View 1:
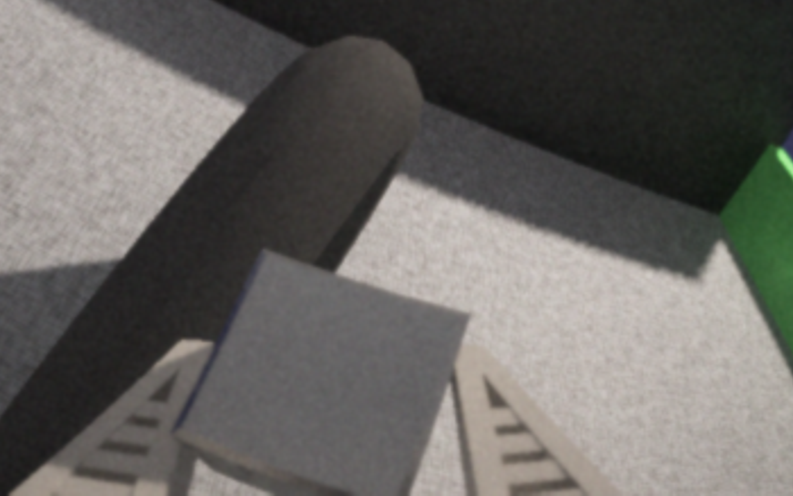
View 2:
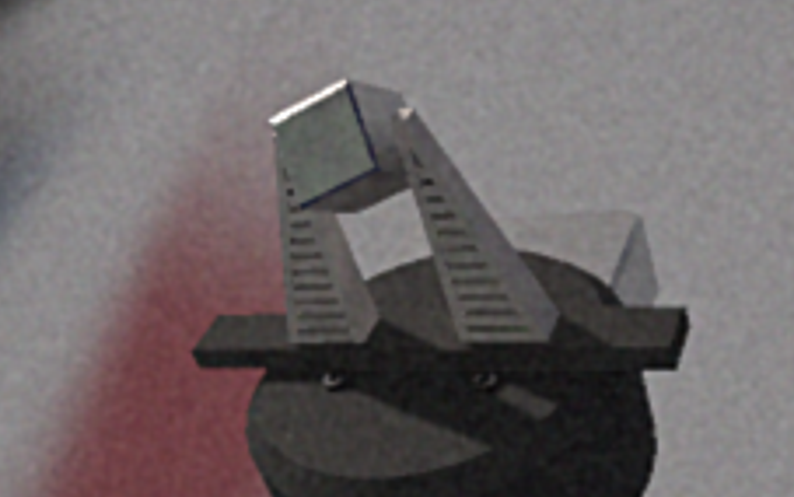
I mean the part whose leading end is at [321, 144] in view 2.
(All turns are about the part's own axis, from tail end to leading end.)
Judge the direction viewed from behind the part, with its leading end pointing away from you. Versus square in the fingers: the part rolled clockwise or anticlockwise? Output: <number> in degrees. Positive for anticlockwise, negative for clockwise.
-19
